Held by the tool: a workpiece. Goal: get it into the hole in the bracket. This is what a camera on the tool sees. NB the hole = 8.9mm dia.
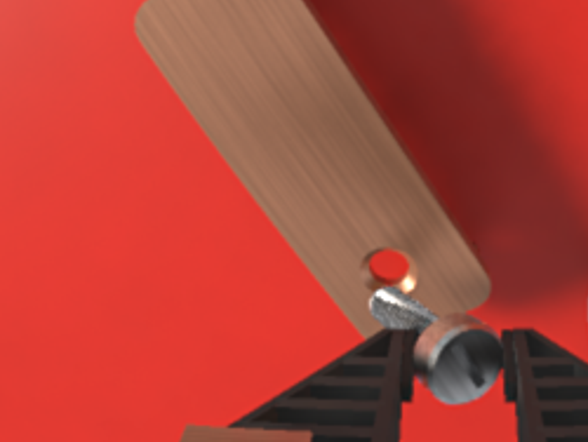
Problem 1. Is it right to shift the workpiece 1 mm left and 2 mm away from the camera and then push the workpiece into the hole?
No. That move goes the wrong way. Tilt the workpiece's rear end 27° left and 18° away from the camera, pivoting on its tip. Shift the workpiece 1 mm left and 2 mm toward the camera. Then push it straight in.
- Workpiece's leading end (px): (386, 303)
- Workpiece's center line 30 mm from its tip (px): (457, 358)
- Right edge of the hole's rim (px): (409, 275)
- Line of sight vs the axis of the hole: 32°
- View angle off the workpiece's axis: 31°
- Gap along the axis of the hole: 8 mm
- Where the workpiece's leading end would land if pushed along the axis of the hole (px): (389, 282)
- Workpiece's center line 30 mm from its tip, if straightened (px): (372, 399)
